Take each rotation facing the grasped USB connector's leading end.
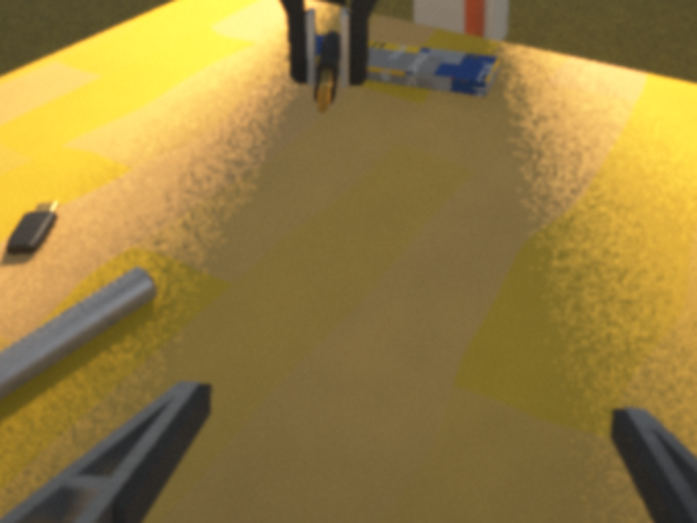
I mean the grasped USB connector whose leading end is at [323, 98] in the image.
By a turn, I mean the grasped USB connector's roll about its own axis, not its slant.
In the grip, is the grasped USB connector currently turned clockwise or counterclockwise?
clockwise
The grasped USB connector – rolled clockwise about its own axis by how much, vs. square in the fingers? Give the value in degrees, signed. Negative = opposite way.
8.0
